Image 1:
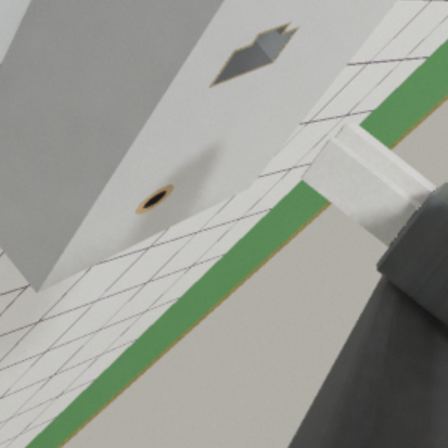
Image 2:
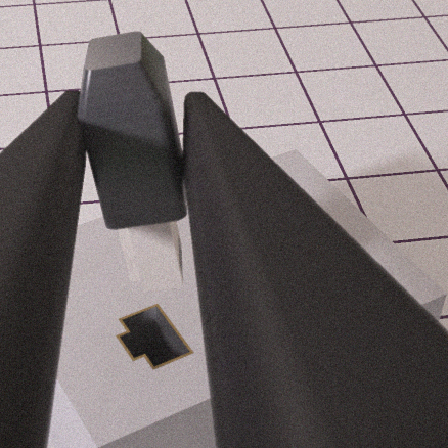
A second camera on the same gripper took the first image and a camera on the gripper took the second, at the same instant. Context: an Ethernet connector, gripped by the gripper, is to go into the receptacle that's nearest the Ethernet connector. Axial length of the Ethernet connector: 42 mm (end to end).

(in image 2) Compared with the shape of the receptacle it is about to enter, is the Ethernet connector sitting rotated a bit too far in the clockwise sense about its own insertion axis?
Yes
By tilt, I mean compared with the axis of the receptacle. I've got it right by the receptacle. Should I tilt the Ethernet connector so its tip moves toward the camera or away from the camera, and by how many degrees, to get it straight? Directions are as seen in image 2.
Tip away from the camera, 6°
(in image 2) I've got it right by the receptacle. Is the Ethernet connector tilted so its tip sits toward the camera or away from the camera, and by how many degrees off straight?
Tip toward the camera, 6°
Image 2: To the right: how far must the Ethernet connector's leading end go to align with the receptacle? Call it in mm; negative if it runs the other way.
-1.0
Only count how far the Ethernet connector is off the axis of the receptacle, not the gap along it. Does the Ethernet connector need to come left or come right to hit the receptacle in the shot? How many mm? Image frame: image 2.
Left, 1.0 mm
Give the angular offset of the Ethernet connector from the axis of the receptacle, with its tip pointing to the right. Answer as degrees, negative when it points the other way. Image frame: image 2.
+12
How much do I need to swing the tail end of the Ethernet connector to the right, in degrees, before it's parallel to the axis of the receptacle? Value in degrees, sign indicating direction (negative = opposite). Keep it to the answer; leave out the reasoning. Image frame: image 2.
+12
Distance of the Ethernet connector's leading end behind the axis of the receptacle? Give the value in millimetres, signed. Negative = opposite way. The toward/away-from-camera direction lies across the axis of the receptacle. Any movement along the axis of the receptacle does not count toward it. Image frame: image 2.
+0.4
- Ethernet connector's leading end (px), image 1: [325, 154]
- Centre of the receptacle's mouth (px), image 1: [254, 56]
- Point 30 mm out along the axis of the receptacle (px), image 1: [392, 226]
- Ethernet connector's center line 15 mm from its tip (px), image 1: [411, 222]
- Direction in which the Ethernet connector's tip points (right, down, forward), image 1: [-0.78, -0.62, -0.03]
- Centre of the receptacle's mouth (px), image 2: [155, 335]
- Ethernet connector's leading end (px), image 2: [163, 269]
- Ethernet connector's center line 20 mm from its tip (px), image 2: [141, 171]
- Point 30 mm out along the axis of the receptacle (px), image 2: [159, 210]
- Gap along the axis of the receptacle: 16.4 mm
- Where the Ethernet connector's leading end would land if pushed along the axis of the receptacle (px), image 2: [161, 334]
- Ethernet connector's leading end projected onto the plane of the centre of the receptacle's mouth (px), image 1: [250, 61]
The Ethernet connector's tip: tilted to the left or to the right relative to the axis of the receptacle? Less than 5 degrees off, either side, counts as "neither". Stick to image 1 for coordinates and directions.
Left
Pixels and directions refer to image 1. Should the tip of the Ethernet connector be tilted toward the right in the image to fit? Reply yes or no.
yes
